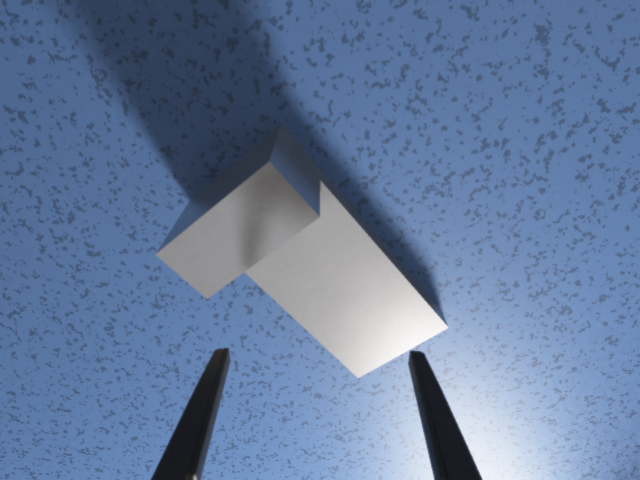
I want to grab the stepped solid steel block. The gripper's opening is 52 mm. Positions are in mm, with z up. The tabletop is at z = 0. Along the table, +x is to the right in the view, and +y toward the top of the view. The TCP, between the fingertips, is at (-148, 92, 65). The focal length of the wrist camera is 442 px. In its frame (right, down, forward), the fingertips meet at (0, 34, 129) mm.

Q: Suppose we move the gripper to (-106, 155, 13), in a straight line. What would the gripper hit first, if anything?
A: The stepped solid steel block

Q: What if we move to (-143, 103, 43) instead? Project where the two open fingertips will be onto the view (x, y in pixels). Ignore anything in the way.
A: (252, 279) and (414, 281)
